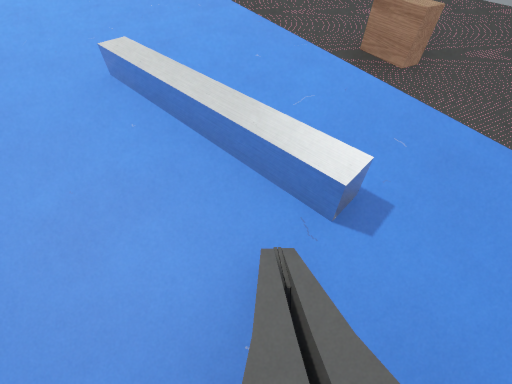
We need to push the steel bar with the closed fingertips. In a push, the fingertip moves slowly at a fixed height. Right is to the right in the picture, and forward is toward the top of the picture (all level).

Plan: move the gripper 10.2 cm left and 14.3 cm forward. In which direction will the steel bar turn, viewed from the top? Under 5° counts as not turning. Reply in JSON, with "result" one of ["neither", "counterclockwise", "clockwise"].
{"result": "neither"}
